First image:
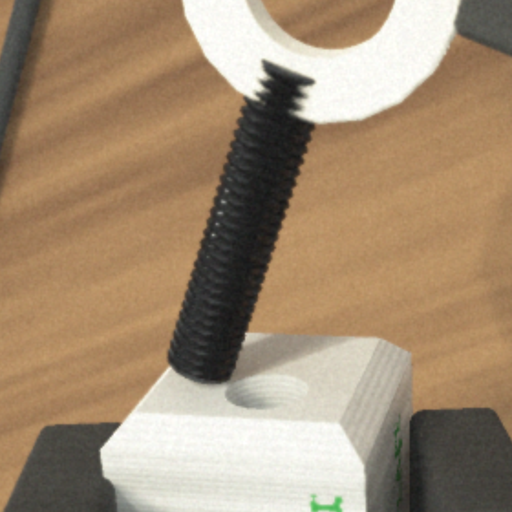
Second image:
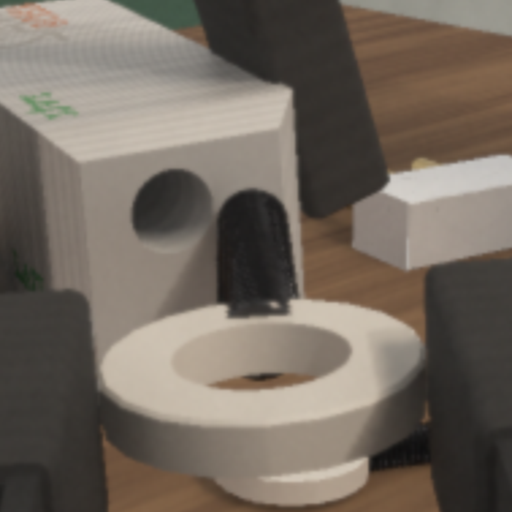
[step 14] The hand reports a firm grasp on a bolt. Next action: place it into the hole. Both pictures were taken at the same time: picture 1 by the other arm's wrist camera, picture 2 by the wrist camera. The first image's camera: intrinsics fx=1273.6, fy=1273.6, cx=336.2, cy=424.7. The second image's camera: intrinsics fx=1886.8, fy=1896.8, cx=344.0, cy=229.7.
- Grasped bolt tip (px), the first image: (199, 366)
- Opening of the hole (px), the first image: (266, 391)
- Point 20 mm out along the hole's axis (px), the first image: (248, 153)
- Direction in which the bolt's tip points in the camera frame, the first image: [-0.32, 0.81, 0.49]
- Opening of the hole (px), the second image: (172, 211)
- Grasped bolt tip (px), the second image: (252, 221)
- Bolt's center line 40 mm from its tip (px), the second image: (265, 417)
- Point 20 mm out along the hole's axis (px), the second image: (271, 282)
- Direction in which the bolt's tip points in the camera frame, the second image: [-0.07, -0.30, 0.95]
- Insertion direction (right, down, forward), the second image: [-0.43, -0.26, 0.86]
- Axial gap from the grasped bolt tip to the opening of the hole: 1.2 mm
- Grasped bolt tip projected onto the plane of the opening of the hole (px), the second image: (246, 218)
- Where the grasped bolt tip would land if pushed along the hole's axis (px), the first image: (200, 379)

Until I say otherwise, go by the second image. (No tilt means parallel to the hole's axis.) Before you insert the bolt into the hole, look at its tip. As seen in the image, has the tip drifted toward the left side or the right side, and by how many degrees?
The right side, 22 degrees

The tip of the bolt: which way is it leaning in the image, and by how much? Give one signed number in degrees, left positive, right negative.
-22°

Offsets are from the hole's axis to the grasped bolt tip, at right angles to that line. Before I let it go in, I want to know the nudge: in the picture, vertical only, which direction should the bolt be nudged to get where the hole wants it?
Up

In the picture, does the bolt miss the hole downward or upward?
It misses downward in the picture.

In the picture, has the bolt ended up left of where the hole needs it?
No

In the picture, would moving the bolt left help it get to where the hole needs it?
Yes
